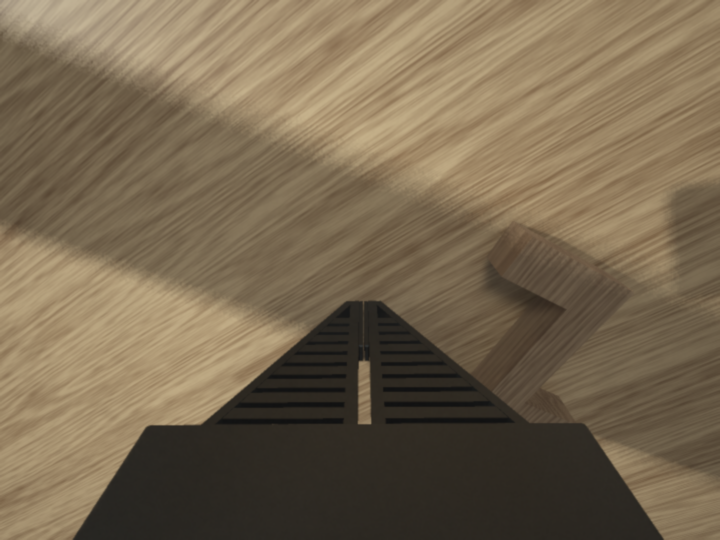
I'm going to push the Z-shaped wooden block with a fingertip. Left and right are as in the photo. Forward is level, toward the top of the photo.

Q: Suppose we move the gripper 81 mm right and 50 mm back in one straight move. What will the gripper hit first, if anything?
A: The Z-shaped wooden block
